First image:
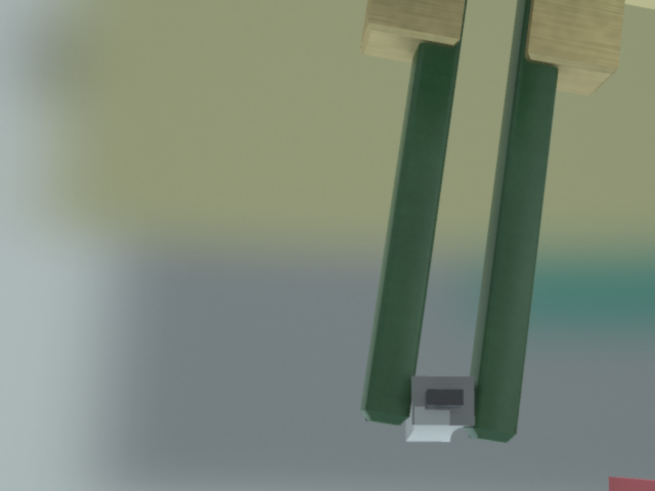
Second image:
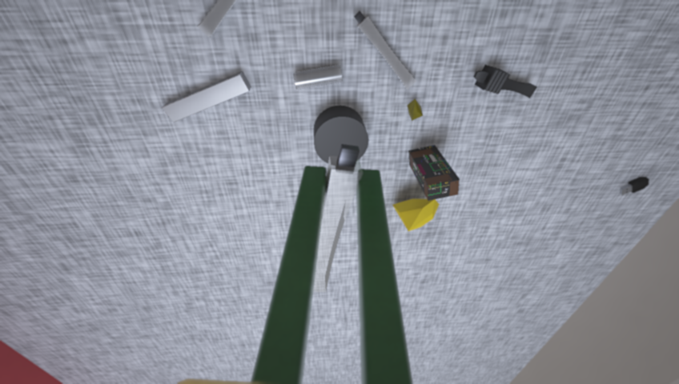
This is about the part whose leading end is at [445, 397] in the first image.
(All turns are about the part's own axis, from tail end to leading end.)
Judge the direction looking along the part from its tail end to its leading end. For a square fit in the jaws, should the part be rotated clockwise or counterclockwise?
counterclockwise
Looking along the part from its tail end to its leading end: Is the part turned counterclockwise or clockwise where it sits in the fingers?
clockwise
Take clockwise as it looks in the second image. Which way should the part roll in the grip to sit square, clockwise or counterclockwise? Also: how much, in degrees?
clockwise, 8°
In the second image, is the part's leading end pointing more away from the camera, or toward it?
toward
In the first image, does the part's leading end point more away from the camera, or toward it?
toward
